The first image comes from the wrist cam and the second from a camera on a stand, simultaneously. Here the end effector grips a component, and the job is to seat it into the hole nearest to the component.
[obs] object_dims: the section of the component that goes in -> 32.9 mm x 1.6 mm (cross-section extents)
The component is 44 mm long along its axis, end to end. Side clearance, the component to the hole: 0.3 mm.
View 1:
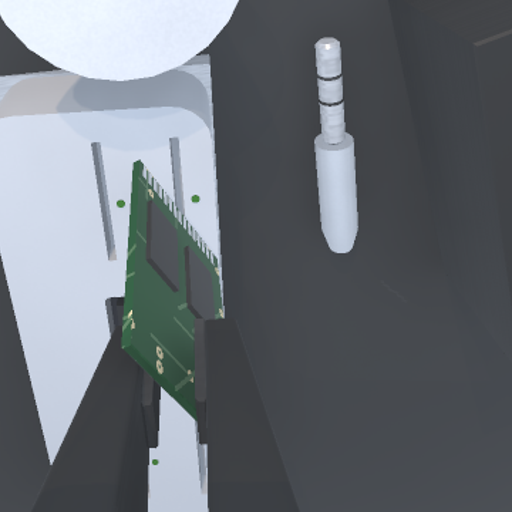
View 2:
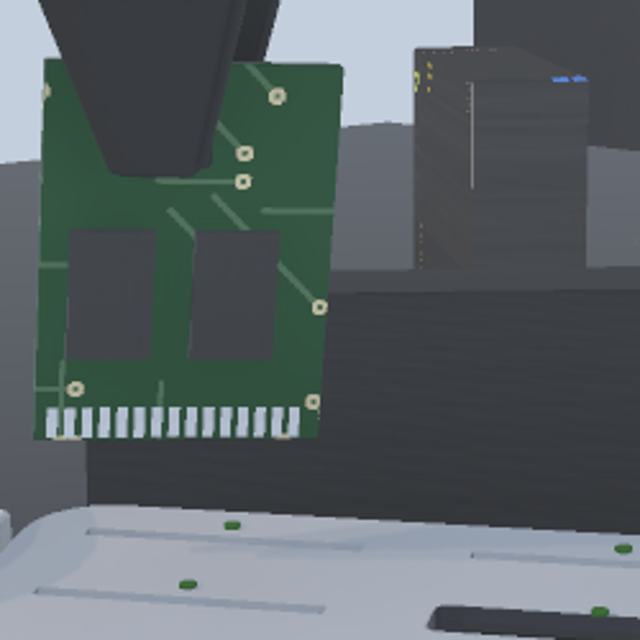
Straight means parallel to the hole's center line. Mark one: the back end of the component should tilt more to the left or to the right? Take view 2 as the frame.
left
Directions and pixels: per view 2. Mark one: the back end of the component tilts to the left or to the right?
right
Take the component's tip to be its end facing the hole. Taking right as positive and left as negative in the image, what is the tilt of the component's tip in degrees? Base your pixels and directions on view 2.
-6°
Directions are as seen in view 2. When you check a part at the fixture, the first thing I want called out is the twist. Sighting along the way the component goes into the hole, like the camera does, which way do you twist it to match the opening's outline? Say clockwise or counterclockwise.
clockwise
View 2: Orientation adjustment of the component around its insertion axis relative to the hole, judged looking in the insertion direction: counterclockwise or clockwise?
clockwise
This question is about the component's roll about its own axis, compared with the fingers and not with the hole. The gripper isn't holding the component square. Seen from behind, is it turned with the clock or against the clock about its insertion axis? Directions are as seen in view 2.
It's turned against the clock.
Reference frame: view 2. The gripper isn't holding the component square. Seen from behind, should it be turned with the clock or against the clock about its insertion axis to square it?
It should be turned with the clock.
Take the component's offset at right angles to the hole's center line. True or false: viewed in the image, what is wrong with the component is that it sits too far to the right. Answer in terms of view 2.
False
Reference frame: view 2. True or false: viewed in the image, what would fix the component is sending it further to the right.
True
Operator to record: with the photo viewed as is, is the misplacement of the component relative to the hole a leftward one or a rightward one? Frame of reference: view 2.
Leftward
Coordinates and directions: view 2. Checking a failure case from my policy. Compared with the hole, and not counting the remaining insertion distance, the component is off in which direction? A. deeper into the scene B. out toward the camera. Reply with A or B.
A
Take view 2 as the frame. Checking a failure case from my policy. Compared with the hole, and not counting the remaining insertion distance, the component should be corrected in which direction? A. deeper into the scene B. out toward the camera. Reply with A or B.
B
